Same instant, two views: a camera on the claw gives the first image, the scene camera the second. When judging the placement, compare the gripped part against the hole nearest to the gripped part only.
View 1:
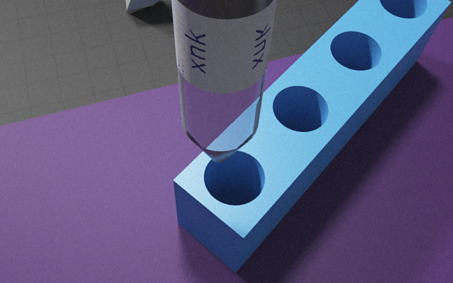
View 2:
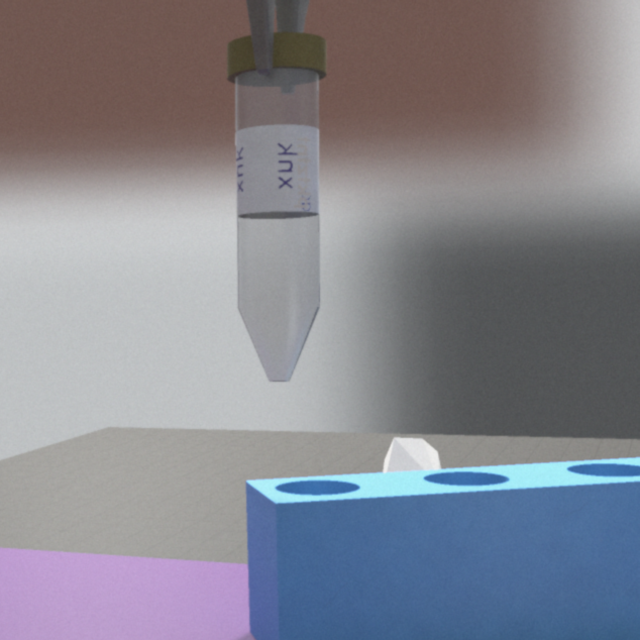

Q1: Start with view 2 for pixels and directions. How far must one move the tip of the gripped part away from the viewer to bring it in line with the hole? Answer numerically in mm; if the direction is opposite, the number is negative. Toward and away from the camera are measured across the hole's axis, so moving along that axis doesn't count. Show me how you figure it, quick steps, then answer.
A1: View 2: leading end at [279, 381], hole at [317, 487]
View 1: leading end at [219, 155], hole at [234, 177]
Let g be the gap along the axis, d the offset away from view 2's camera, and s the offset to the right in view 2
s ≈ -11.5 mm
In view 2 it looks 34.3 mm out along the axis: 0.98 g + 0.18 d = 34.3
In view 1 it looks -6.9 mm across the axis (right is positive): -0.66 d + 0.75 s = -6.9
Solving: g = 35.5 mm, d = -2.6 mm
Answer: +2.6
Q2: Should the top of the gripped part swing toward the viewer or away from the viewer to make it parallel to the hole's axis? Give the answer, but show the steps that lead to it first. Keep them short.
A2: If it were straight, the gripped part would be seen about 85° from end-on
It's seen about 87° from end-on
Its top leans 87 - 85 = 2° away from the viewer, so its leading end points toward the viewer
Answer: Toward
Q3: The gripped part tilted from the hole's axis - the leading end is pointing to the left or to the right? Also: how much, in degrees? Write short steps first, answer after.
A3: Leading end at [279, 381]
50 mm back along its center line: [277, 225]
If it were straight, that would be at [275, 224]
The difference has a component of 2.2 px to the right
At about 3.16 px/mm, that's 2.2 / 3.16 = 0.7 mm
Its top leans asin(0.7 / 50) = 1° that way, so its leading end points to the left
Answer: 1 degree left
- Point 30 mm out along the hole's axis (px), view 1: [239, 143]
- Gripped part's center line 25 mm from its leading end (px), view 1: [220, 116]
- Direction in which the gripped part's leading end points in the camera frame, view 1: [-0.03, 0.55, 0.83]
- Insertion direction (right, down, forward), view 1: [-0.05, 0.51, 0.86]
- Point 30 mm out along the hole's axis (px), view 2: [315, 396]
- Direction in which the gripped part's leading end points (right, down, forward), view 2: [0.02, 1.00, 0.05]
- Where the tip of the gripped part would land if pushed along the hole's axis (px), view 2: [281, 489]
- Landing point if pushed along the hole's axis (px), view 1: [216, 194]
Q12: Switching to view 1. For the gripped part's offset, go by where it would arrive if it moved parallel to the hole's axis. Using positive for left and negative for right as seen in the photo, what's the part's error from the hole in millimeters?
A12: +7.2 mm
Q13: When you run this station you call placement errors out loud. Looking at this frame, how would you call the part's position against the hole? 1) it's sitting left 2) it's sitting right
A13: 1
